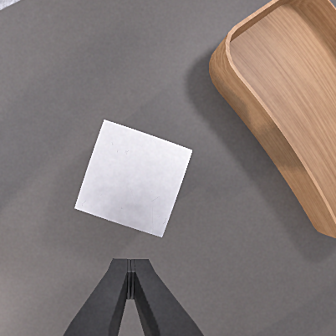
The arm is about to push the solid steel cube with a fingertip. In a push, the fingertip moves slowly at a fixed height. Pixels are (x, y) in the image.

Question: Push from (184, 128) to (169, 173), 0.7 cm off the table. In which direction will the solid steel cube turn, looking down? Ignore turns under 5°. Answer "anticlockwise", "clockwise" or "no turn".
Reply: clockwise
